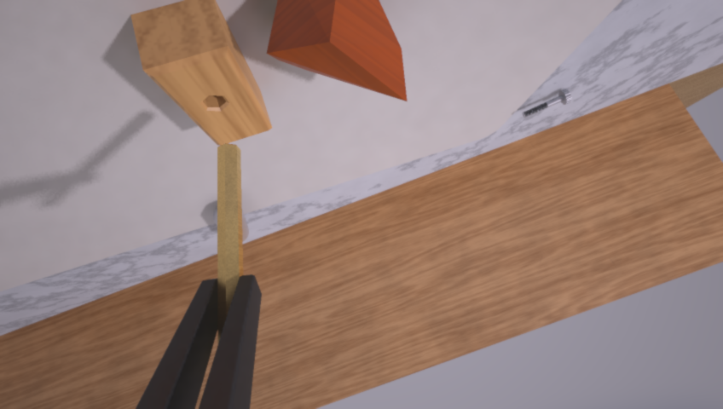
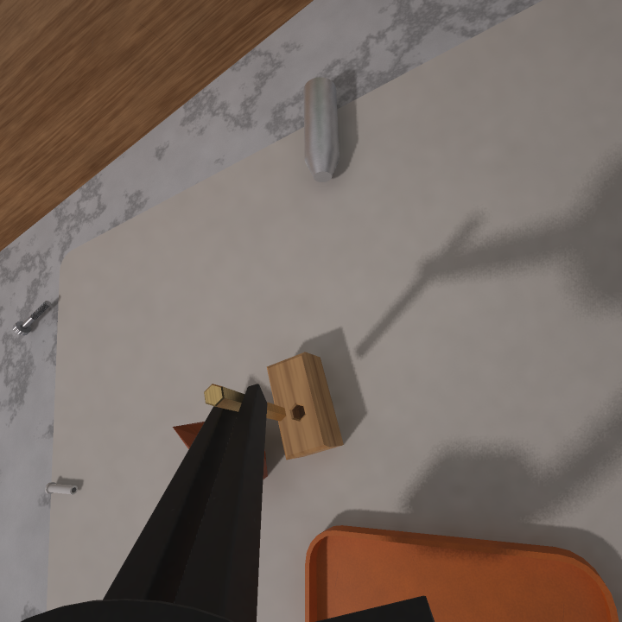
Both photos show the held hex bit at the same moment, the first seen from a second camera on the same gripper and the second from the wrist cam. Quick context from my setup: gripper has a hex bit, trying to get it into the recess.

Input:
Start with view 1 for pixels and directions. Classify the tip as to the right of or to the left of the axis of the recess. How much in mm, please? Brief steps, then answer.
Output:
Tip at x=229, y=147, recess at x=215, y=103
Gap along the axis ≈ 20.3 mm
Pushed straight in, it lands at x=216, y=101
Its miss has a component of 1.7 px to the right
Scale that way ≈ 2.77 px/mm
Offset = 1.7 / 2.77 = 0.6 mm
So: 0.6 mm right
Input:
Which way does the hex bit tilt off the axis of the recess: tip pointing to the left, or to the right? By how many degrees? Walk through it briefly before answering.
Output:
Tip at x=229, y=147
50 mm back along its center line: x=230, y=285
If it were straight, that would be at x=265, y=277
The difference has a component of 36.2 px to the left
At about 3.24 px/mm, that's 36.2 / 3.24 = 11.2 mm
Its rear end leans asin(11.2 / 50) = 13° that way, so its tip points to the right
So: 13° right
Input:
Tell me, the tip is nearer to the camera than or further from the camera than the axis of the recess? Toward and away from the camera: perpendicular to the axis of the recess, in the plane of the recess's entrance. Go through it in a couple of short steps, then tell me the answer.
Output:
View 1: tip at x=229, y=147, recess at x=215, y=103
View 2: tip at x=279, y=413, recess at x=297, y=412
Let g be the gap along the axis, d the offset away from view 1's camera, and s the offset to the right in view 1
s ≈ 0.6 mm
In view 1 it looks 15.7 mm out along the axis: 0.81 g + 0.59 d = 15.7
In view 2 it looks 1.3 mm across the axis (down is positive): -1.0 d + 0.07 s = 1.3
Solving: g = 20.3 mm, d = -1.3 mm
So: Nearer
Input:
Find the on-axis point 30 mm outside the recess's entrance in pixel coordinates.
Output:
x=234, y=172
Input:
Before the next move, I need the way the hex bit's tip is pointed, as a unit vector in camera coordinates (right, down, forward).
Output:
[-0.11, -0.96, 0.25]
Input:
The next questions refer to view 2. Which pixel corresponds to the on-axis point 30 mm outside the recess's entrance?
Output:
x=271, y=410
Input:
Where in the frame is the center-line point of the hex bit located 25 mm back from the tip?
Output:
x=264, y=409
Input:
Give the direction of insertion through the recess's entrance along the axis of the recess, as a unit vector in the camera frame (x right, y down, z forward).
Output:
[0.41, 0.25, 0.88]
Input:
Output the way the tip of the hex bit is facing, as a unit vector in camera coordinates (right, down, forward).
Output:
[0.20, 0.33, 0.92]
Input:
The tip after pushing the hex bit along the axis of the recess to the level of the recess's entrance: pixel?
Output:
x=296, y=414
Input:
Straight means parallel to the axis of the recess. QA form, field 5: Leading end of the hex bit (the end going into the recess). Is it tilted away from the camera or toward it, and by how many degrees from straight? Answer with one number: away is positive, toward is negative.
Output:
13°
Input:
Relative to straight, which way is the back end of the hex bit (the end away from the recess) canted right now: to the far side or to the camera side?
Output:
Camera side
